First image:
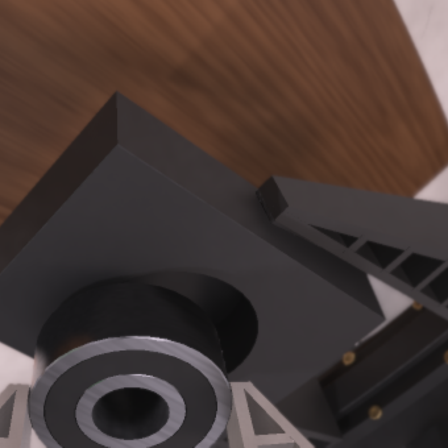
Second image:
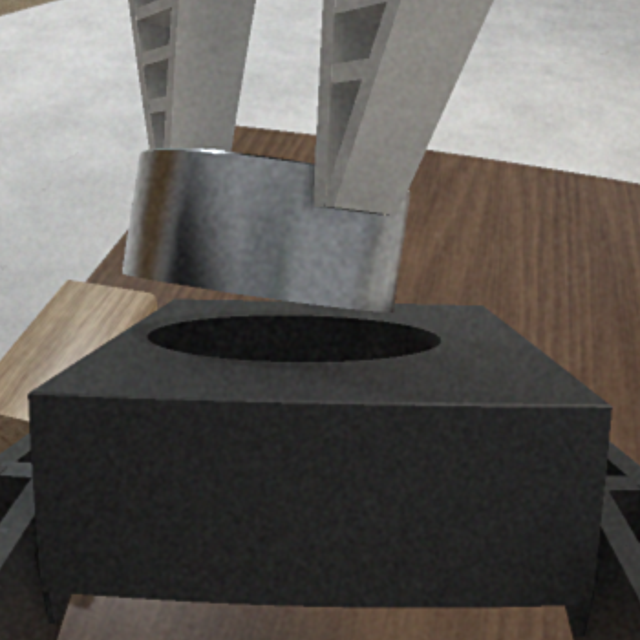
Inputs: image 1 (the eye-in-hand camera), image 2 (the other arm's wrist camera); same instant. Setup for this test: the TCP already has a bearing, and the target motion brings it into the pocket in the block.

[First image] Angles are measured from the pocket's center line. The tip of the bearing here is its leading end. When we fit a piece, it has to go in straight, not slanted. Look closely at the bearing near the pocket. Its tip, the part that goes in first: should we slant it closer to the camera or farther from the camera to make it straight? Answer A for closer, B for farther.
A
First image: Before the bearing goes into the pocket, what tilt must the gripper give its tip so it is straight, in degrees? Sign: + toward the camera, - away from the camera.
+9°
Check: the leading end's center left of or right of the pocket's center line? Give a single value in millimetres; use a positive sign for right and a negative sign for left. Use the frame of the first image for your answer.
-8.9
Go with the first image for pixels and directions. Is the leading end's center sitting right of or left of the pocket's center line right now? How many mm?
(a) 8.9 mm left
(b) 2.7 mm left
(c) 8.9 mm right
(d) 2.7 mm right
a
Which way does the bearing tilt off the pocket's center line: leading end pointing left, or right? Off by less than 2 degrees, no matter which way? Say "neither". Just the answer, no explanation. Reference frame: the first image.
neither
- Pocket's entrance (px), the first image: (167, 338)
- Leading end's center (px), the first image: (127, 357)
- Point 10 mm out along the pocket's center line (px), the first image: (170, 372)
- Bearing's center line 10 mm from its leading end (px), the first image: (129, 389)
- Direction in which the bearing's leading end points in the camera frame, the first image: [-0.01, -0.34, 0.94]
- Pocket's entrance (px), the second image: (294, 335)
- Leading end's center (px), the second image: (258, 291)
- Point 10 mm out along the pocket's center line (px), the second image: (295, 263)
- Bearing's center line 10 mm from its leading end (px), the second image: (267, 224)
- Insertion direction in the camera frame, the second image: [-0.02, 0.99, 0.15]
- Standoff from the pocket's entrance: 5.3 mm
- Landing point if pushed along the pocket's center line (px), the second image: (257, 326)
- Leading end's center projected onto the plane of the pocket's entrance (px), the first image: (127, 340)
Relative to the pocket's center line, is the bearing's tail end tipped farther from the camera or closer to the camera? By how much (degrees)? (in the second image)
4 degrees farther
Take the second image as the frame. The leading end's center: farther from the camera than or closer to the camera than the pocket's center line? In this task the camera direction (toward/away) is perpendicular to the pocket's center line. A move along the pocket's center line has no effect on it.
Farther
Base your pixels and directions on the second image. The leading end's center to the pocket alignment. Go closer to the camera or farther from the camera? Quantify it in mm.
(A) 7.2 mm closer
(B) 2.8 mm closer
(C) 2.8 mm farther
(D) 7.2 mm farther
A
